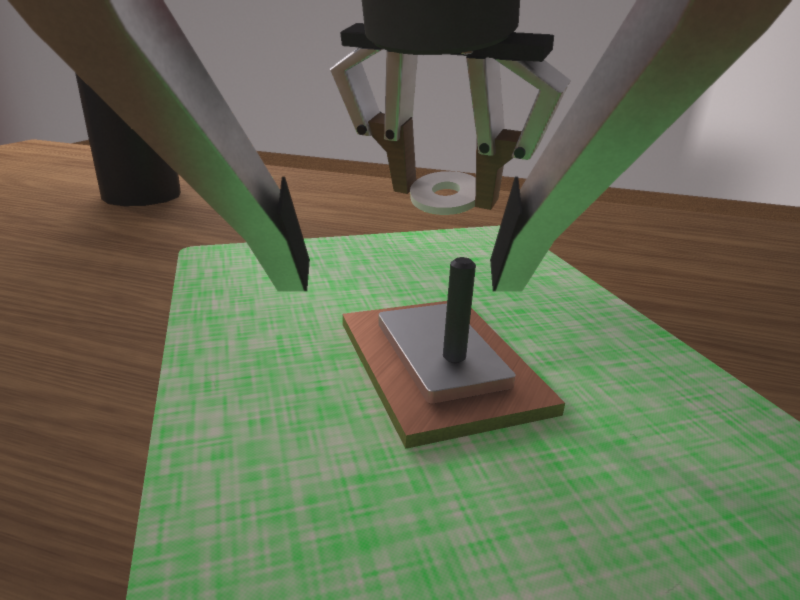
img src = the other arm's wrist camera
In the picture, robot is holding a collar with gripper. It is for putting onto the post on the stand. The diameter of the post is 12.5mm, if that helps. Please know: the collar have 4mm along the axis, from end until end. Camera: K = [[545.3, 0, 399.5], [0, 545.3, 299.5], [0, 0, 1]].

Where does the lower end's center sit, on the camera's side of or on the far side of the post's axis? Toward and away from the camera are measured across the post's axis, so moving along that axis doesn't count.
Far side

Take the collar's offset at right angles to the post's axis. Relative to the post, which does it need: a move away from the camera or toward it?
toward

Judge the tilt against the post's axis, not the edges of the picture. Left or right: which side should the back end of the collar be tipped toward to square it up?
Right

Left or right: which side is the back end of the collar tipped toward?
Left

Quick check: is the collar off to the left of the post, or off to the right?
It's off to the left.

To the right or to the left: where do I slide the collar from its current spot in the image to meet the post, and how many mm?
To the right, 11 mm

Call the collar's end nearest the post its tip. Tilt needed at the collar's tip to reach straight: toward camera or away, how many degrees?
Toward, 15°

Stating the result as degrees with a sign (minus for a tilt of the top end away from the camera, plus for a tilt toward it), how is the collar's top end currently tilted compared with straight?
+15°
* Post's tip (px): (463, 260)
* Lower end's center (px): (446, 195)
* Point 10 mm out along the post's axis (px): (465, 241)
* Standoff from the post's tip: 28 mm
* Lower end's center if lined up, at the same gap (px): (468, 204)
